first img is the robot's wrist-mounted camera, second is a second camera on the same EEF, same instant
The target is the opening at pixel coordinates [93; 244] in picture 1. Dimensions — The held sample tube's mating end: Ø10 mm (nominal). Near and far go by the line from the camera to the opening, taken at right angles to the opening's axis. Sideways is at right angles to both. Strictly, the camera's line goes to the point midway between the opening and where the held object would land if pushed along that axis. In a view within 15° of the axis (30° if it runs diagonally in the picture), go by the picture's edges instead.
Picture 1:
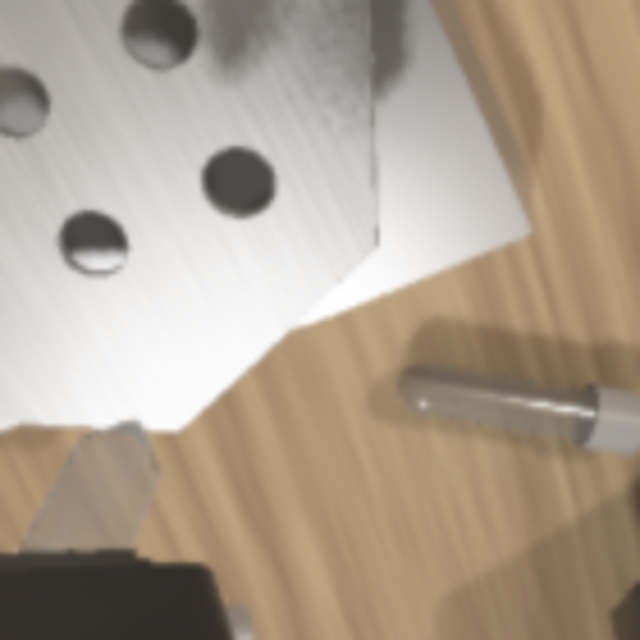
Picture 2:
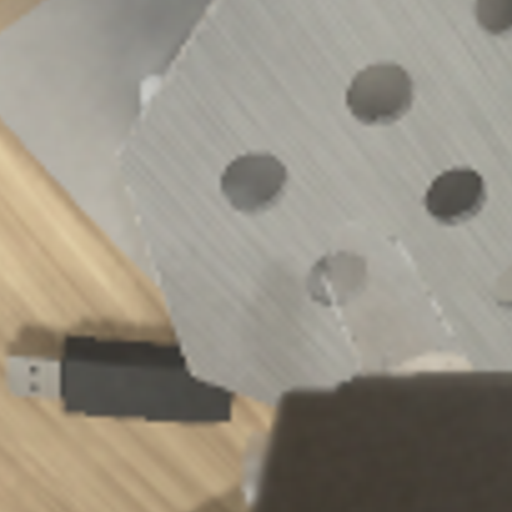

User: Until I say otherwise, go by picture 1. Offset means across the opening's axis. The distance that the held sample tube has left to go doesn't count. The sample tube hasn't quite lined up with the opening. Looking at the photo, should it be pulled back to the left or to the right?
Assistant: It should be pulled back to the left.
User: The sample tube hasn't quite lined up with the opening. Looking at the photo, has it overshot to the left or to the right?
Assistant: It has overshot to the right.
